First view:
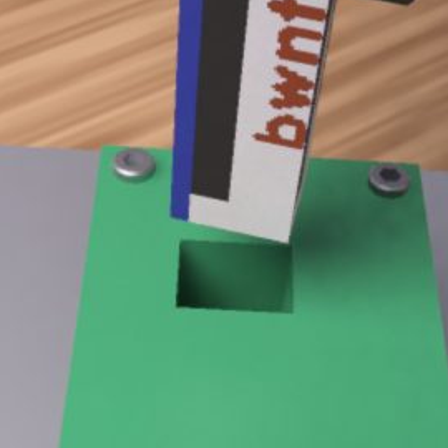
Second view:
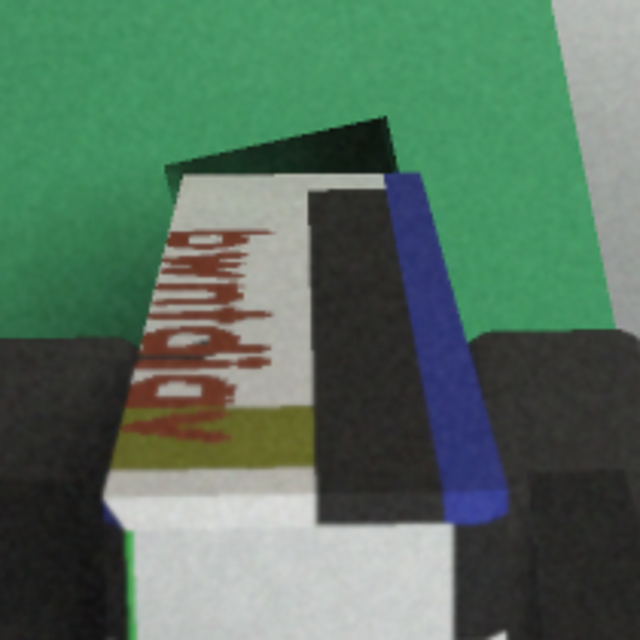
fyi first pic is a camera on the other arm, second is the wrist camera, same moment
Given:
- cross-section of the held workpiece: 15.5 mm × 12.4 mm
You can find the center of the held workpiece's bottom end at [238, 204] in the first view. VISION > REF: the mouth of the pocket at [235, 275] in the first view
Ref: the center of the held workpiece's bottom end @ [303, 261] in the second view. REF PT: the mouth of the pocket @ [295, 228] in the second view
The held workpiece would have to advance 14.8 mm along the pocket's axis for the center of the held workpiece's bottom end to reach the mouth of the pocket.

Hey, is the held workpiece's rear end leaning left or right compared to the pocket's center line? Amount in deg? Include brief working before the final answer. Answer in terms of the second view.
Tip at [303, 261]
50 mm back along its center line: [307, 563]
If it were straight, that would be at [326, 551]
The difference has a component of 19.1 px left
At about 23.41 px/mm, that's 19.1 / 23.41 = 0.8 mm
Its rear end leans asin(0.8 / 50) = 1° that way, so its tip points right
=> 1° left
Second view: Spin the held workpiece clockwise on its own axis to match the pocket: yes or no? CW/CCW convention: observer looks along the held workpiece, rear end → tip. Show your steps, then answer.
Across its tip, its midline runs from [200, 263] to [405, 260]
Matched to the pocket, that would run from [202, 283] to [403, 240]
So it's rolled about 12° clockwise
=> No
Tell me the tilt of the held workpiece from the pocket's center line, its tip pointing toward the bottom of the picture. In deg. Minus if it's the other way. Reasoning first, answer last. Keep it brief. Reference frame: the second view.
Tip at [303, 261]
50 mm back along its center line: [307, 563]
If it were straight, that would be at [326, 551]
The difference has a component of 11.4 px toward the bottom of the picture
At about 22.0 px/mm, that's 11.4 / 22.0 = 0.5 mm
Its rear end leans asin(0.5 / 50) = 1° that way, so its tip points toward the top of the picture
=> -1
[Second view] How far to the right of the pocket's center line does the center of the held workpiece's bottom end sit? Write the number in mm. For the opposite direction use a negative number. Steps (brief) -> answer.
Tip at [303, 261], pocket at [295, 228]
Gap along the axis ≈ 14.8 mm
Pushed straight in, it lands at [299, 211]
Its miss has a component of 3.9 px right
Scale that way ≈ 13.59 px/mm
Offset = 3.9 / 13.59 = 0.3 mm
=> 0.3
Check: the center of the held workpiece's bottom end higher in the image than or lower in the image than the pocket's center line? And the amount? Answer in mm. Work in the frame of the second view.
1.3 mm higher
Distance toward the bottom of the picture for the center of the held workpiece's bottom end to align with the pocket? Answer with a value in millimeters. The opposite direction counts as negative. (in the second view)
1.3
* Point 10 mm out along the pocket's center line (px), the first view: [240, 224]
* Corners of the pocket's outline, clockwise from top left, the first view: [179, 239], [292, 245], [293, 313], [175, 307]
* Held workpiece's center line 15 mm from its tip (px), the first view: [248, 111]
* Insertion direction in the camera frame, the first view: [-0.07, 0.61, 0.79]
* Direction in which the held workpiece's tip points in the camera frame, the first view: [-0.08, 0.62, 0.78]
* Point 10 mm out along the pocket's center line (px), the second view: [297, 262]
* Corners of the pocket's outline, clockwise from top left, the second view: [163, 165], [386, 115], [424, 290], [205, 339]
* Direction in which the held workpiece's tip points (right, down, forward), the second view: [-0.04, -0.22, 0.98]
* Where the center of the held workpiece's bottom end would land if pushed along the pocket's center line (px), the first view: [231, 281]
